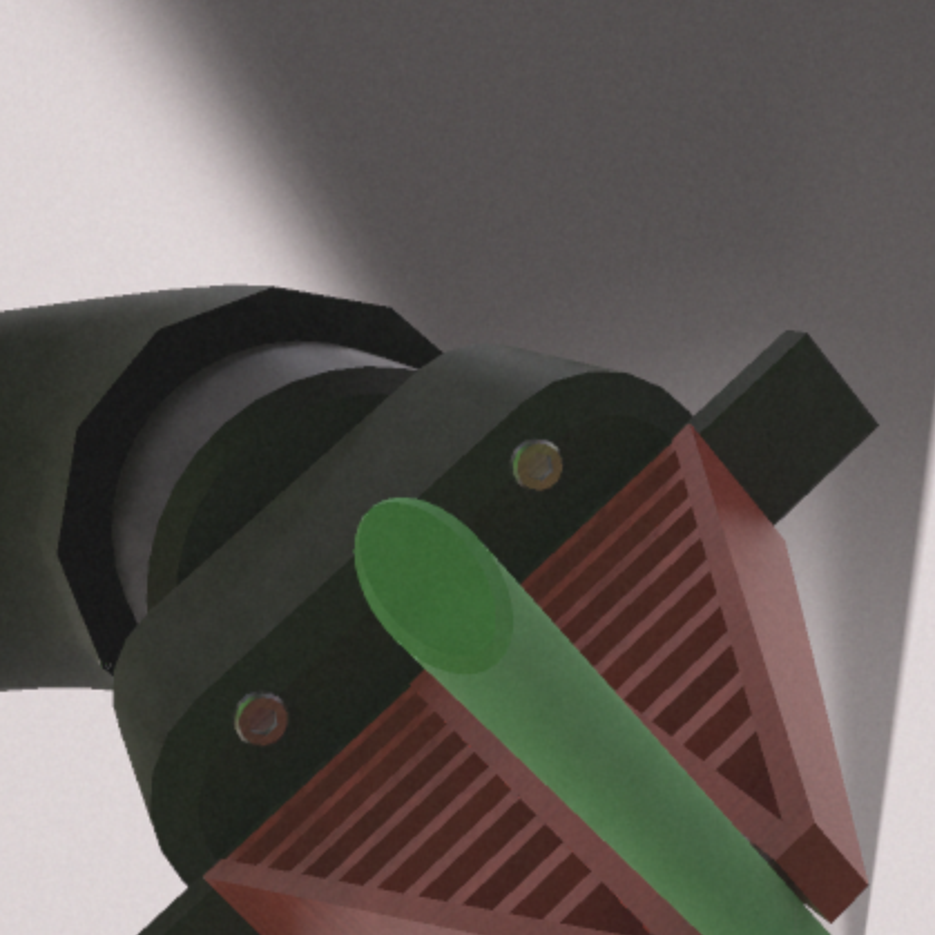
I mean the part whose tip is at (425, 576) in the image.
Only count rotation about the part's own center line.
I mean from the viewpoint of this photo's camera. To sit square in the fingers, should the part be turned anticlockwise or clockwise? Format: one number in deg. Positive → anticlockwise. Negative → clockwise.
5
